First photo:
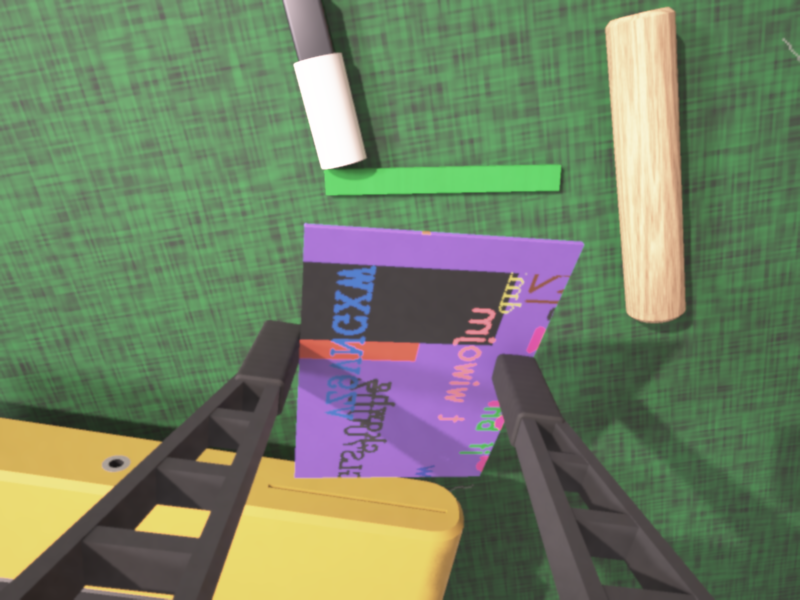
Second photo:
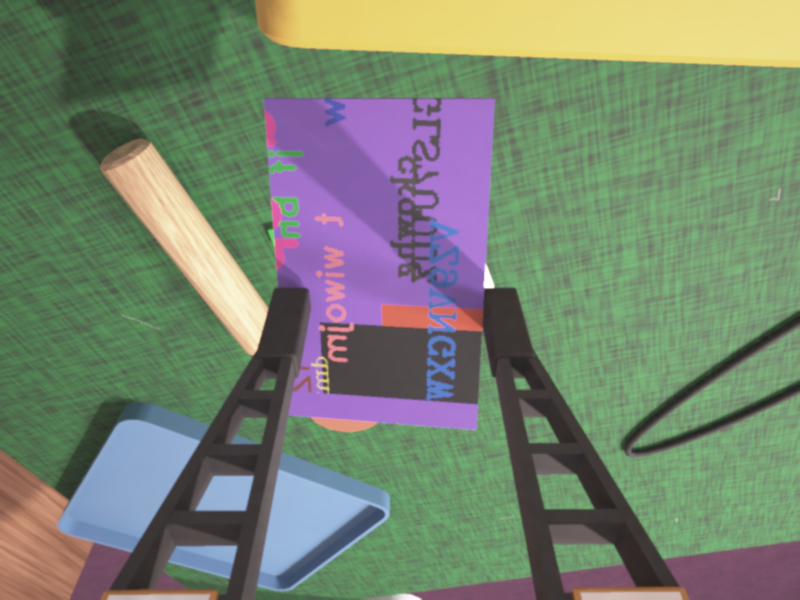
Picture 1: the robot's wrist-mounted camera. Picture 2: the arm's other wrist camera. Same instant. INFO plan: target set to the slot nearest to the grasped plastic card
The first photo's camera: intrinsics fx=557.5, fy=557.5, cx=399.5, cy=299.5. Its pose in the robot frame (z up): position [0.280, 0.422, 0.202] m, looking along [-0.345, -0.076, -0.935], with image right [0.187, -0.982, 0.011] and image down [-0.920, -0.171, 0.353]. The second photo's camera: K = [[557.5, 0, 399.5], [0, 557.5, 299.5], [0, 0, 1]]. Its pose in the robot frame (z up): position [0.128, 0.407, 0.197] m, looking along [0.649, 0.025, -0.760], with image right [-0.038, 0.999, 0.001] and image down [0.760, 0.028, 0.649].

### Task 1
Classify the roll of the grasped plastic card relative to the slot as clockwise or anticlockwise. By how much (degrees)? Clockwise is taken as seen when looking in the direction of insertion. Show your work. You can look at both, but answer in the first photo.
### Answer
Across its tip, its midline runs from (299, 476) to (474, 475)
Matched to the slot, that would run from (301, 464) to (476, 486)
So it's rolled about 8° anticlockwise
Answer: Anticlockwise, 8°
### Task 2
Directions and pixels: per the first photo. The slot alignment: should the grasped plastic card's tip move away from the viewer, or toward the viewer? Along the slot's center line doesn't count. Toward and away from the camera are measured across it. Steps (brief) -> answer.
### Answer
The first photo: tip at (389, 476), slot at (358, 498)
The second photo: tip at (376, 98), slot at (409, 39)
Let g be the gap along the axis, d the offset away from the first photo's camera, and s the offset to the right in the first photo
s ≈ 7.5 mm
In the first photo it looks 7.7 mm out along the axis: 0.76 g + 0.65 d - 0.02 s = 7.7
In the second photo it looks 12.7 mm out along the axis: 0.96 g - 0.26 d + 0.04 s = 12.7
Solving: g = 12.3 mm, d = -2.3 mm
Answer: Away
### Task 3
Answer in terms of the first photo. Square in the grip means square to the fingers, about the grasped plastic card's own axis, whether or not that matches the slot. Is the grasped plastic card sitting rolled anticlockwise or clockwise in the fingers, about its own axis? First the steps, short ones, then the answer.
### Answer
Across its tip, its midline runs from (299, 476) to (474, 475)
Square in the fingers, that would run from (301, 464) to (476, 486)
So it's rolled about 8° anticlockwise
Answer: Anticlockwise
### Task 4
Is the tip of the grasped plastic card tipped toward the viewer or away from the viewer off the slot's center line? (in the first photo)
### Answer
Away
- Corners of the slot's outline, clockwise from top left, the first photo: (271, 484), (443, 509), (444, 512), (270, 487)
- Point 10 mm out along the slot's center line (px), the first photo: (364, 471)
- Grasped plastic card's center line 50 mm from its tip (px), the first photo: (418, 361)
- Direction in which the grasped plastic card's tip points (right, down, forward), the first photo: [-0.15, 0.74, 0.66]
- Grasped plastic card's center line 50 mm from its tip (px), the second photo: (378, 301)
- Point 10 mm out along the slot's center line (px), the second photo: (407, 84)
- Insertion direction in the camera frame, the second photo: [0.04, -0.76, -0.65]
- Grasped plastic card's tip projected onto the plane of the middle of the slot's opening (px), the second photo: (376, 41)
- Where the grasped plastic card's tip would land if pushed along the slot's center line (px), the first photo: (381, 509)
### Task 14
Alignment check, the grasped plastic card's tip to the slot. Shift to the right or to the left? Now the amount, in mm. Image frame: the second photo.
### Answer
Right, 7.2 mm
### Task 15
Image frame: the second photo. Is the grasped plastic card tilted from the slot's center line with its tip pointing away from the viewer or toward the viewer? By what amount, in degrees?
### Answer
Away, 21°
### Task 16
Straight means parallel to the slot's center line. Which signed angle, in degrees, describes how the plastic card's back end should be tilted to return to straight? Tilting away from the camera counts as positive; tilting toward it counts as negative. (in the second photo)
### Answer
+21°
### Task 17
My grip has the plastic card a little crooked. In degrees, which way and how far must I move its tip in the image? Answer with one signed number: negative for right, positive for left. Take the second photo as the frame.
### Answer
-2°
